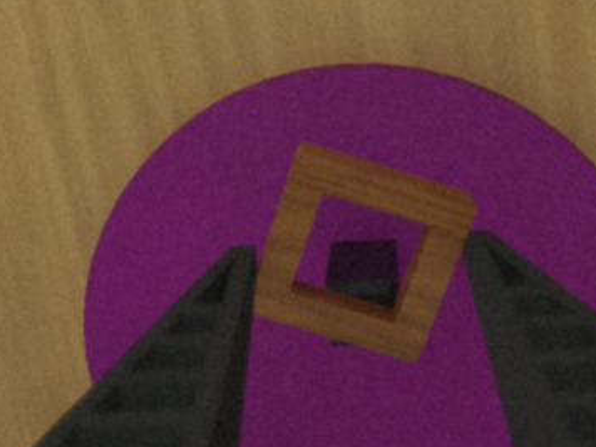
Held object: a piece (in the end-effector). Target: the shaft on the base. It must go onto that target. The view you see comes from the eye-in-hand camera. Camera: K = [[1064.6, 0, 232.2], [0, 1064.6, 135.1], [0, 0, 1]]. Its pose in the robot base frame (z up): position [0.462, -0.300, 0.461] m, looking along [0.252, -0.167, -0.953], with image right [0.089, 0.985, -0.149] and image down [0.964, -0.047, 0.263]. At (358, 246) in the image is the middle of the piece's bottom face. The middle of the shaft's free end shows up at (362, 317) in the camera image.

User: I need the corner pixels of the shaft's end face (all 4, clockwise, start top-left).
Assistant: (334, 294), (386, 293), (389, 340), (338, 341)

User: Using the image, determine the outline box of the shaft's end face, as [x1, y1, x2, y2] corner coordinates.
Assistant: [334, 293, 389, 341]

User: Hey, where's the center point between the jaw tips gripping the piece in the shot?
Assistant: (358, 251)

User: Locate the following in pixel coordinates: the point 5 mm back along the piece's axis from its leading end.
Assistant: (359, 258)

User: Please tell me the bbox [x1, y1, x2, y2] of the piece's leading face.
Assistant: [247, 139, 474, 348]

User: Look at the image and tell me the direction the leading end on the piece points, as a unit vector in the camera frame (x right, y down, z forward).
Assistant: [0.08, -0.29, 0.95]

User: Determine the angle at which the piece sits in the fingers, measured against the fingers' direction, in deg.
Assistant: 0°

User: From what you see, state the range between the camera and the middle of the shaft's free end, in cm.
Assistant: 18.5 cm

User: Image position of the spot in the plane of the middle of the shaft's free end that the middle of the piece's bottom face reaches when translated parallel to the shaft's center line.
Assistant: (358, 241)

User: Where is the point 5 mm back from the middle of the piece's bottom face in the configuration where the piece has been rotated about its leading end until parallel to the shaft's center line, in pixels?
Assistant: (357, 257)

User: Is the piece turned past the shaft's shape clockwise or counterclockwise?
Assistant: clockwise

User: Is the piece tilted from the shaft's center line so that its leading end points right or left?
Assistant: left

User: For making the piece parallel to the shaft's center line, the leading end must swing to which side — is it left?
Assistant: no

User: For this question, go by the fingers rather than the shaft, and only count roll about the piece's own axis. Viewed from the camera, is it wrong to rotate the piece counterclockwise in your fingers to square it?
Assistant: No

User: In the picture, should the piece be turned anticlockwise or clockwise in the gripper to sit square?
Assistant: anticlockwise

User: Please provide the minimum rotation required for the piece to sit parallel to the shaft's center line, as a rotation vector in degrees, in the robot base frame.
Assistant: [4, -2, 0]

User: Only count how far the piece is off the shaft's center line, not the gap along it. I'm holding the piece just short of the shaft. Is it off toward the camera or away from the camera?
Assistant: It's off toward the camera.

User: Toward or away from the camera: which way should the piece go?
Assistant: Away from the camera

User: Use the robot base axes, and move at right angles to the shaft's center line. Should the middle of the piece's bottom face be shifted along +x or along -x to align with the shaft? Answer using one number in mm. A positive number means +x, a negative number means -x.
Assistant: 13.7

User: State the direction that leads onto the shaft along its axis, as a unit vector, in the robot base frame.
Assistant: [0.00, 0.00, -1.00]
